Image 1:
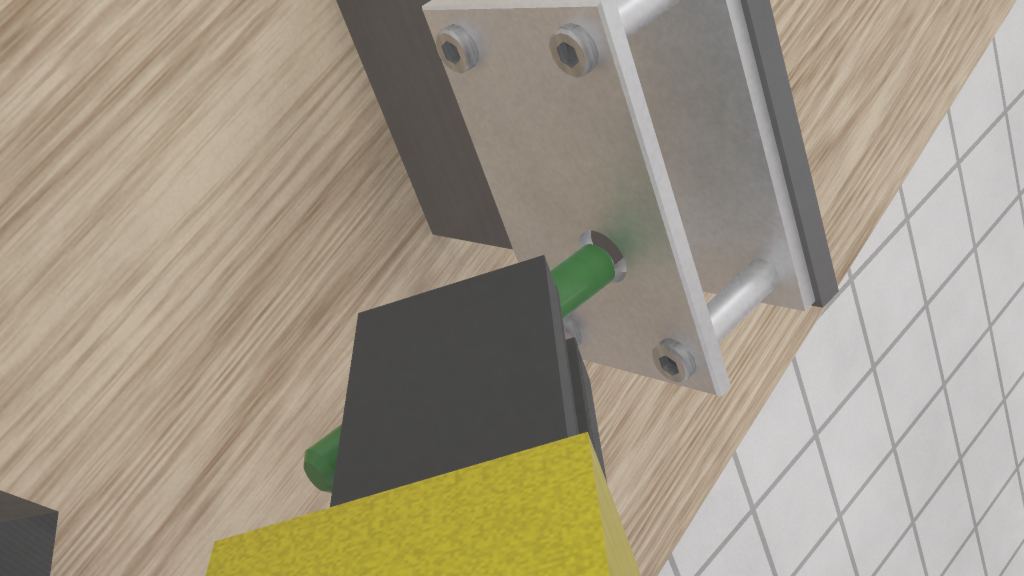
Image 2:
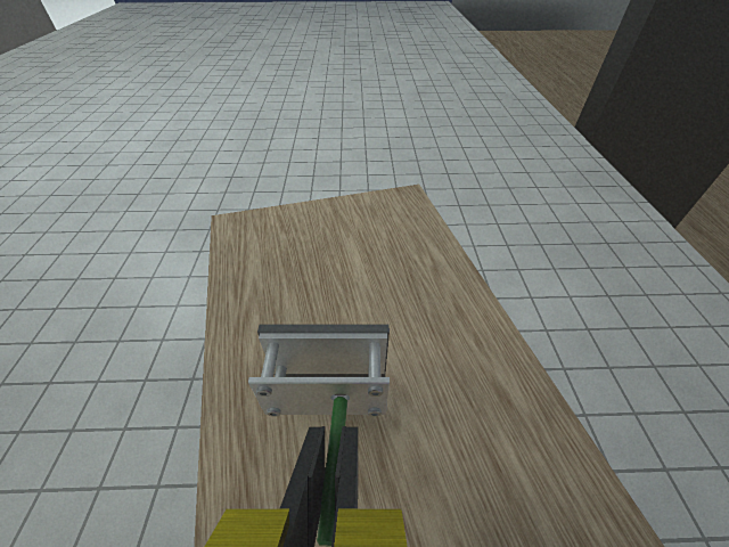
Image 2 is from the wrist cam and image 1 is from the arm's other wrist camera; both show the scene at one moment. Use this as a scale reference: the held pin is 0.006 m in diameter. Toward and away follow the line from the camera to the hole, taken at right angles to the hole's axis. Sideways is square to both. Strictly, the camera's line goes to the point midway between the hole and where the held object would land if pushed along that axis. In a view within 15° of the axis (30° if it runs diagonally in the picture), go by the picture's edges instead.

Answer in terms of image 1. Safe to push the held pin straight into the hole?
No. Tilt the held pin's back end 3 deg down in the image, pivoting on its tip. Then slide it straight in.

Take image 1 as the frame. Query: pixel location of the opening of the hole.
(602,256)

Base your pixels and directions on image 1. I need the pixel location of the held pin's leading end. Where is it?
(602,260)

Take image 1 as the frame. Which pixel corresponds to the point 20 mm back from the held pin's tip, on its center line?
(499,338)

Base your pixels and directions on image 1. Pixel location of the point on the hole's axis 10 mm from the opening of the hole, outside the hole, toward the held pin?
(553,298)

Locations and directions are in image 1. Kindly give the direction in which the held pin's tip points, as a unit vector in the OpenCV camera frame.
[0.69, -0.49, 0.54]

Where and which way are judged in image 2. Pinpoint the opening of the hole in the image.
(340,397)

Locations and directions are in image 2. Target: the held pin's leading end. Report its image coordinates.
(340,398)

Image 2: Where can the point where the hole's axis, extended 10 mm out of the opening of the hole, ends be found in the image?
(339,421)

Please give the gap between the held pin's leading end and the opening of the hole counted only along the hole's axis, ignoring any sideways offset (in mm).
0.3

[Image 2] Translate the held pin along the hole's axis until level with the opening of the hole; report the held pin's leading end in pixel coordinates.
(341,397)

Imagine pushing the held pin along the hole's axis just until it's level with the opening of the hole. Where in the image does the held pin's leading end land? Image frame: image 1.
(603,259)

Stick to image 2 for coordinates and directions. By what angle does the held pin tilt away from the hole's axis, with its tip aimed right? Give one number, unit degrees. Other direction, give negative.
3

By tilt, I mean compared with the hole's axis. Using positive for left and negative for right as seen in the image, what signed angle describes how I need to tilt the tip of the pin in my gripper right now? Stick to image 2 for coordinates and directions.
3°

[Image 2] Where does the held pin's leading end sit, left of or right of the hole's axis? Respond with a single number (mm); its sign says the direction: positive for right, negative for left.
0.3
